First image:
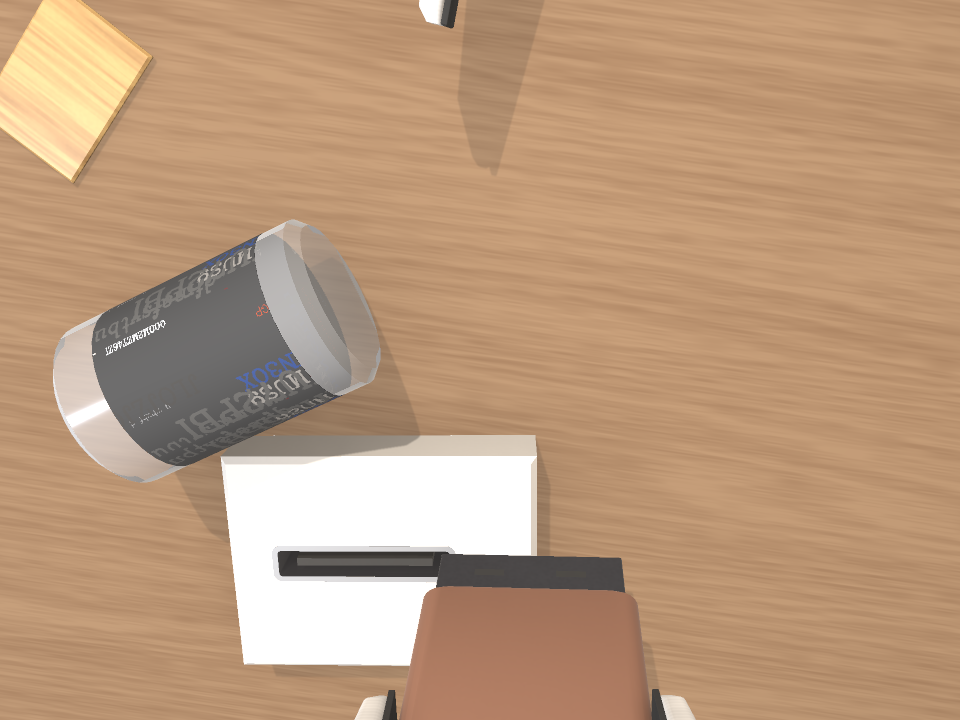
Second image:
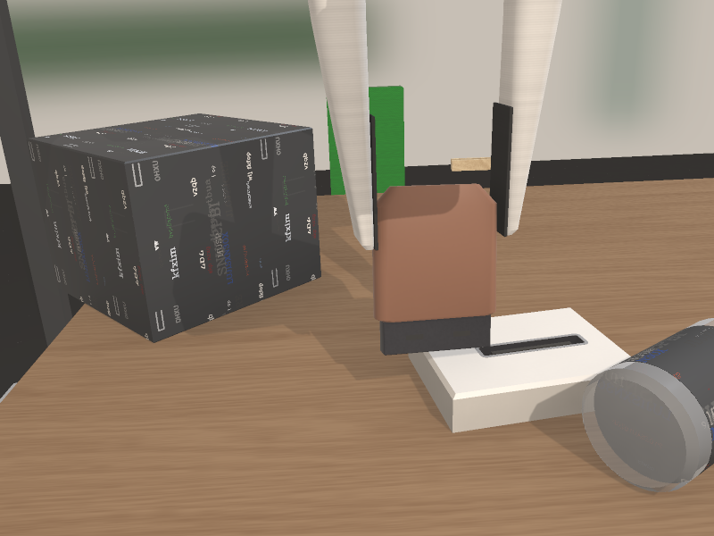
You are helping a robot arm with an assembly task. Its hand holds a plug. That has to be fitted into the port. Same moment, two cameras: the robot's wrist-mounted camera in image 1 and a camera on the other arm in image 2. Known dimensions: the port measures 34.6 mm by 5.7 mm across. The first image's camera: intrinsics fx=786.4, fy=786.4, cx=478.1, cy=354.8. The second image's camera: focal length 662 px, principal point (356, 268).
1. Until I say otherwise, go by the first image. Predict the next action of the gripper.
Tilt the plug's rear end 12 degrees towards the camera, pivoting on its leading end. Shift the plug 32 mm left and 8 mm away from the camera. Then guide it straight in.
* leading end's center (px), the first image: (530, 565)
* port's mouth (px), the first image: (363, 564)
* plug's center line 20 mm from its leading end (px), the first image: (527, 647)
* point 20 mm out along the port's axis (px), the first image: (343, 623)
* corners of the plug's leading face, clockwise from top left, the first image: (441, 552), (621, 556), (620, 578), (443, 573)
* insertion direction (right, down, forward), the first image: [0.04, -0.26, 0.96]
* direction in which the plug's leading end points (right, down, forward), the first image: [0.09, -0.46, 0.88]
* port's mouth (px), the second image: (531, 345)
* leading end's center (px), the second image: (435, 348)
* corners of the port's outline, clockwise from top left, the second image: (478, 347), (576, 335), (585, 342), (484, 356)
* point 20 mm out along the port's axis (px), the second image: (535, 288)
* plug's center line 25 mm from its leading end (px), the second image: (435, 269)
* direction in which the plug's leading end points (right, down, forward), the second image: [0.02, 0.99, 0.15]
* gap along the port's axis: 5 mm
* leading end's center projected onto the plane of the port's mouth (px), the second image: (435, 362)
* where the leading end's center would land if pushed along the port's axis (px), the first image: (530, 553)
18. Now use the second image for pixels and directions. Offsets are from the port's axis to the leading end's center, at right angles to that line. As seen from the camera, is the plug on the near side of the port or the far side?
near
